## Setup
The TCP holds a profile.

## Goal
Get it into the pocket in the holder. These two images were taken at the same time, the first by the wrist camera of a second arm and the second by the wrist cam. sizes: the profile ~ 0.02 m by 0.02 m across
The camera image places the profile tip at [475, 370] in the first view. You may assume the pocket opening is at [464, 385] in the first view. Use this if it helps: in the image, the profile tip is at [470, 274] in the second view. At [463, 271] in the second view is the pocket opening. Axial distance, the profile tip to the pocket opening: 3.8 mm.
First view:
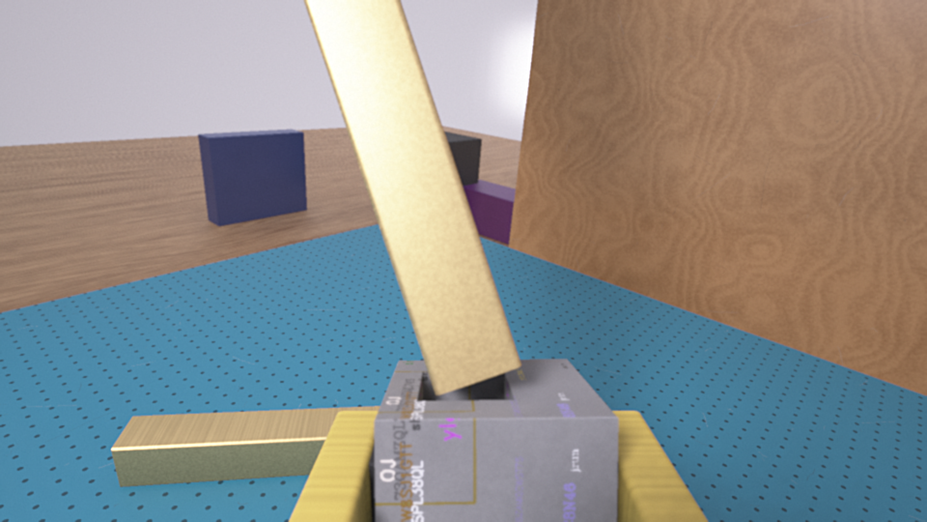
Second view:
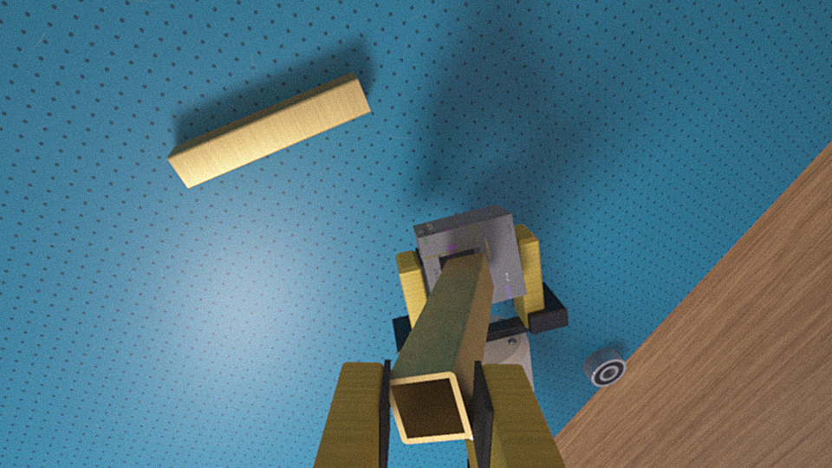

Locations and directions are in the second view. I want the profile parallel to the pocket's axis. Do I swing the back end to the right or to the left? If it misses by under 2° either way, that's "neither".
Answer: Right
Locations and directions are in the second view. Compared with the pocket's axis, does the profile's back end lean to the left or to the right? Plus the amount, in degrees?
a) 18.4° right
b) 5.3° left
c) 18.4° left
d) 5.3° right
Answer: c
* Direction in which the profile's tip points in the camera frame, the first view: [0.32, 0.95, 0.02]
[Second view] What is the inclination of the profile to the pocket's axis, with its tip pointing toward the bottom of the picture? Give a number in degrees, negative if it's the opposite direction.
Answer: -1.2
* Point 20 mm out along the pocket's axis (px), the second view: [471, 284]
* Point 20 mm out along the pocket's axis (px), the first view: [464, 302]
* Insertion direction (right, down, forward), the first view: [0.00, 1.00, 0.07]
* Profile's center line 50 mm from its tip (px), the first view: [408, 170]
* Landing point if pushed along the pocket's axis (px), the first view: [475, 386]
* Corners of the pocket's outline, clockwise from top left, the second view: [438, 257], [479, 246], [487, 285], [447, 296]
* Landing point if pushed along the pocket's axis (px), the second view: [468, 272]
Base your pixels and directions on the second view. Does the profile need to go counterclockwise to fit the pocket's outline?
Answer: No
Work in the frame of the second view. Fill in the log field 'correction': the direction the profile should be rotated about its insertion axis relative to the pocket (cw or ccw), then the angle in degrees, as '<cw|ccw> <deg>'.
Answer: cw 2.5
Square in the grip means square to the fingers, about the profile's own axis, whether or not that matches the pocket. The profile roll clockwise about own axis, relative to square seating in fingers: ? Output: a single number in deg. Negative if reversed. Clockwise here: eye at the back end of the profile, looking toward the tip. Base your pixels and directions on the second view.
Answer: -17.0
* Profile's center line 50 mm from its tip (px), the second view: [457, 316]
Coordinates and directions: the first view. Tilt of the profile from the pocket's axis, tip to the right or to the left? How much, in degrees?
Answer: Right, 18.2°
